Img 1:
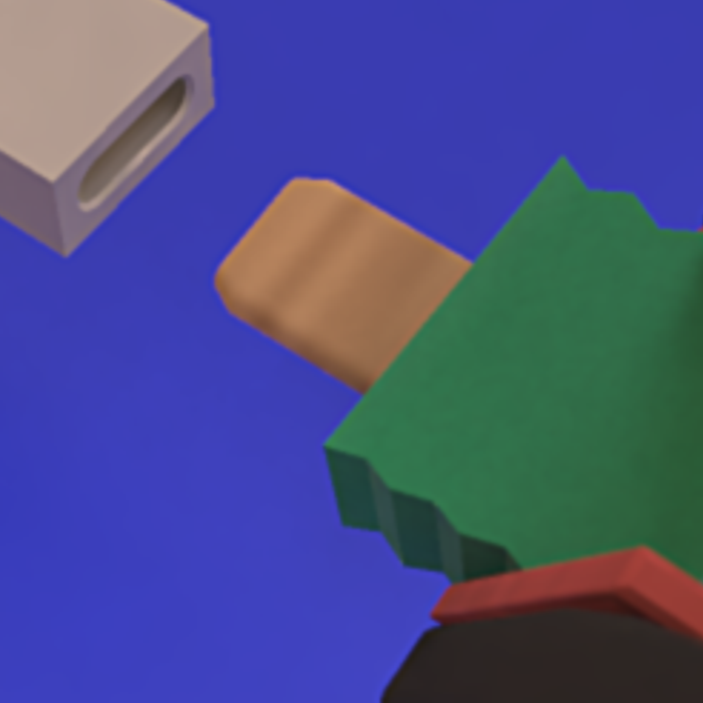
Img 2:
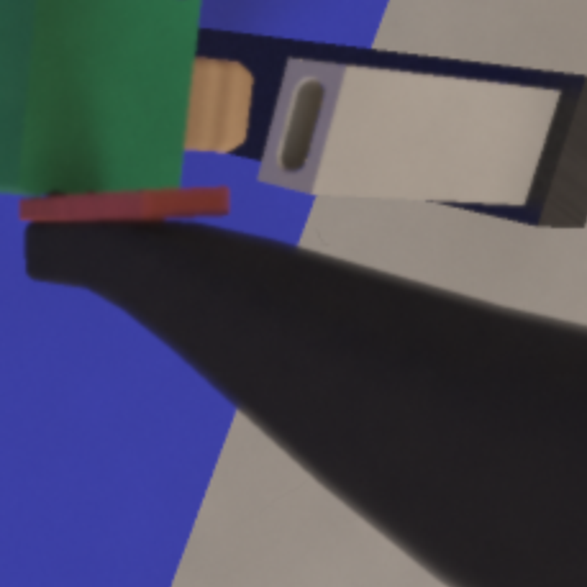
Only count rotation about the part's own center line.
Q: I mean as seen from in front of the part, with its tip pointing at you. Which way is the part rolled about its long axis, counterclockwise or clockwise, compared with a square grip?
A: counterclockwise
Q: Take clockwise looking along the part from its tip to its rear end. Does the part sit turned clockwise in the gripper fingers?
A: no
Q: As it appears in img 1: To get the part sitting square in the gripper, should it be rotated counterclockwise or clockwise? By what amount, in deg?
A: 6° counterclockwise
